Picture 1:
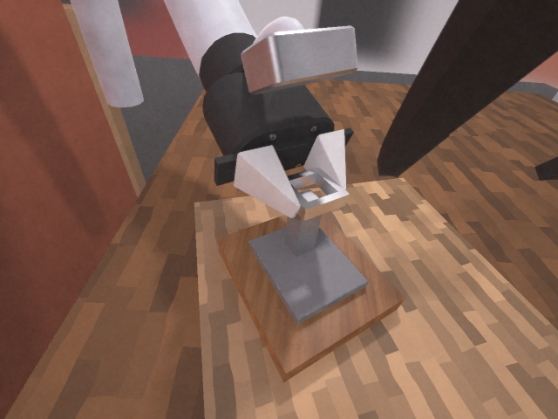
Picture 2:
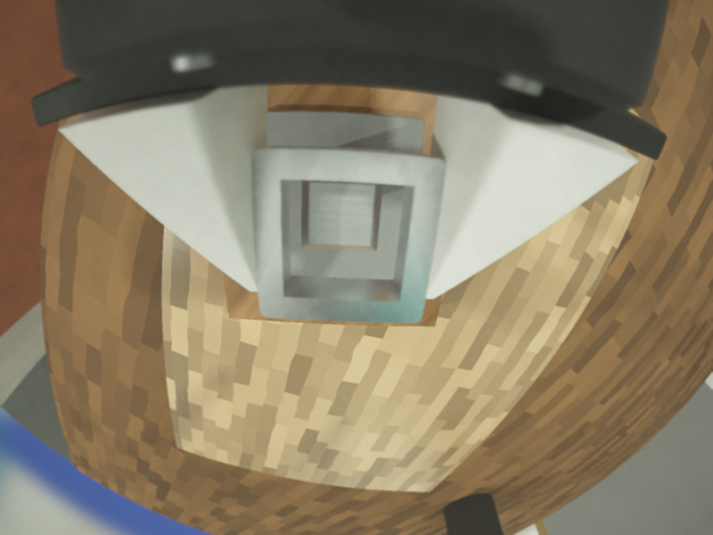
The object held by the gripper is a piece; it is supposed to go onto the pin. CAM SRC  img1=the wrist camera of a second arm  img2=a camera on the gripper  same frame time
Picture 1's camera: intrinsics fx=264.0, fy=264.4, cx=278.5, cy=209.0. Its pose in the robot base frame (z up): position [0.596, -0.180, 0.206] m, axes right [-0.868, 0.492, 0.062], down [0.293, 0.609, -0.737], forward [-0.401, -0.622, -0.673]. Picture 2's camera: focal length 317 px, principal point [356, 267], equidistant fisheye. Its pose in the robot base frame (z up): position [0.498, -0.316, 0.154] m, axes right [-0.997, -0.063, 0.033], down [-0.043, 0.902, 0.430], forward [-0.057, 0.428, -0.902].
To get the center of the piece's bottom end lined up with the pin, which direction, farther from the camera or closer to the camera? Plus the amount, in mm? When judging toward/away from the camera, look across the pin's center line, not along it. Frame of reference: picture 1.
farther, 1 mm

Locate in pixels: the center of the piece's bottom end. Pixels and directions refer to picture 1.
[310, 197]

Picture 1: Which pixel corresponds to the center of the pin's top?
[307, 197]

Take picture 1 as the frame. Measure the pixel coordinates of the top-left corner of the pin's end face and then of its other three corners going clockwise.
[293, 194], [309, 189], [321, 200], [304, 206]

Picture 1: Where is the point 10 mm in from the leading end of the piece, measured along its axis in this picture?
[312, 186]

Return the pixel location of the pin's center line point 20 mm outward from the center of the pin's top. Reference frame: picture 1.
[311, 174]

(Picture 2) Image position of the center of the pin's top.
[340, 214]

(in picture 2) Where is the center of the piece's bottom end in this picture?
[344, 228]

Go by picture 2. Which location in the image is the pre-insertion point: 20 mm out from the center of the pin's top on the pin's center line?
[339, 247]

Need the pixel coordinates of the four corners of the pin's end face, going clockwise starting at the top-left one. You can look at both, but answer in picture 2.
[309, 182], [375, 185], [370, 245], [308, 243]

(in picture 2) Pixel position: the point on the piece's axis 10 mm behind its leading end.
[344, 244]

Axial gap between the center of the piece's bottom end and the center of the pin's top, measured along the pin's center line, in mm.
2 mm

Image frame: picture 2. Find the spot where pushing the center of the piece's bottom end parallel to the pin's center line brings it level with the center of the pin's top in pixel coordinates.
[344, 226]

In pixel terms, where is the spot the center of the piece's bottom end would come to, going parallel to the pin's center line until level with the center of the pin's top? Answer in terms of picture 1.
[310, 199]

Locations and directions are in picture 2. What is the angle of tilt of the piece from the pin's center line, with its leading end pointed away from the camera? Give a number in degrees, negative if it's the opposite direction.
0
